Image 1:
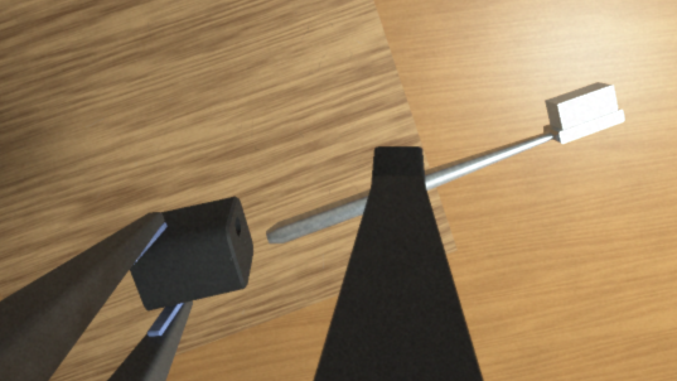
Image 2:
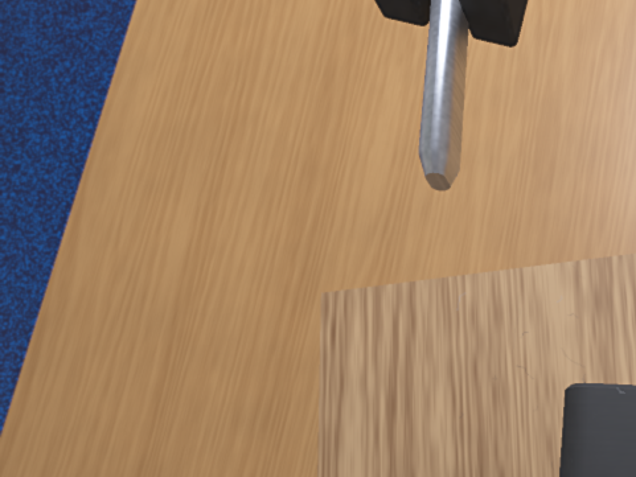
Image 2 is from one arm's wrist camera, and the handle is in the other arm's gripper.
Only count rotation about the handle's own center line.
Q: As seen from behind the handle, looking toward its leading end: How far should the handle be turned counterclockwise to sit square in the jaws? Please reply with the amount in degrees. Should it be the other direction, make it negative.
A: +12
